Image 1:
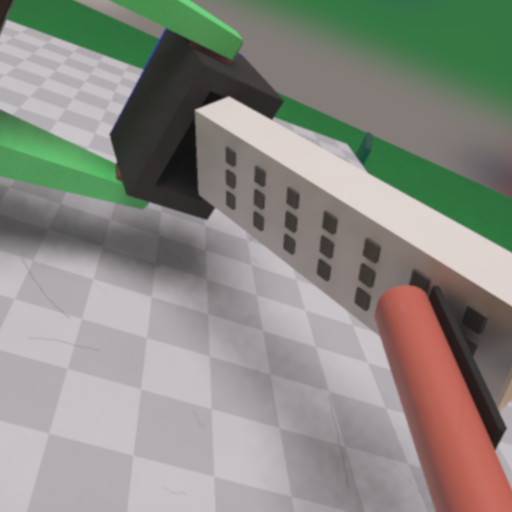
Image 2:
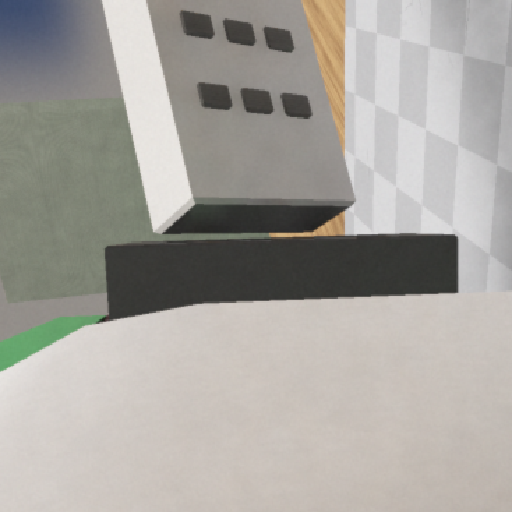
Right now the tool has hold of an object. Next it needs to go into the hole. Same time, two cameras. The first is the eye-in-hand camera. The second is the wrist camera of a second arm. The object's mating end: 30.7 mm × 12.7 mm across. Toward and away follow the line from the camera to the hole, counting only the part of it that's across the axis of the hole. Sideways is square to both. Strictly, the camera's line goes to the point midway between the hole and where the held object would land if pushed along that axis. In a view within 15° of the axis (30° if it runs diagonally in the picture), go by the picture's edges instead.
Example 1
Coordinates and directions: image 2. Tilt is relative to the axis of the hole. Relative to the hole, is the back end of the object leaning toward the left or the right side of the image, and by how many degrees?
Toward the left side, 11 degrees
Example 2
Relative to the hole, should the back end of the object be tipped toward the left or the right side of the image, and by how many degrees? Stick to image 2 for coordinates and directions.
Toward the right side, 11 degrees
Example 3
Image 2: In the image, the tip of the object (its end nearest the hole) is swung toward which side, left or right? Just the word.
right
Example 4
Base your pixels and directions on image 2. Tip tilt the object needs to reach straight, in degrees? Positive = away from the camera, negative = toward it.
+18°
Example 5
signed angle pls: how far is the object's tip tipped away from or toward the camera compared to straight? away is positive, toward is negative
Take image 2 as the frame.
-18°
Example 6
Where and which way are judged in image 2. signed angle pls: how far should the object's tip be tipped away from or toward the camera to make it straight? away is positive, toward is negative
+18°
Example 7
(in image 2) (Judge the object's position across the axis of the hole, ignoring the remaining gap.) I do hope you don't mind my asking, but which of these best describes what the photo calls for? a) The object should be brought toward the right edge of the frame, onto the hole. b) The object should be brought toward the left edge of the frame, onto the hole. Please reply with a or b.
a
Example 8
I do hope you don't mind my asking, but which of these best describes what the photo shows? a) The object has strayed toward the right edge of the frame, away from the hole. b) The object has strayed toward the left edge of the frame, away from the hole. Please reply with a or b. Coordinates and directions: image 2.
b
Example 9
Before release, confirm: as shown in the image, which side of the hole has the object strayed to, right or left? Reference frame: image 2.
Left
